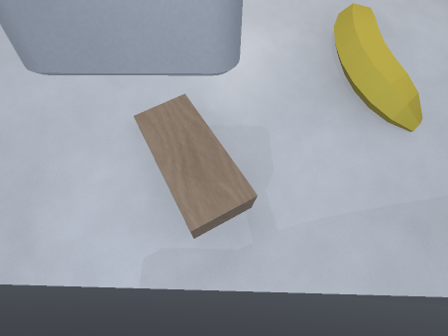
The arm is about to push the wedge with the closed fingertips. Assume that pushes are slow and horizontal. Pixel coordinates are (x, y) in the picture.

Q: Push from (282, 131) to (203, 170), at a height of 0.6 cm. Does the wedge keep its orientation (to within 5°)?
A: Yes.

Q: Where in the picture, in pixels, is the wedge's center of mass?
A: (197, 171)

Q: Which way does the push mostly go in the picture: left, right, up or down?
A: left
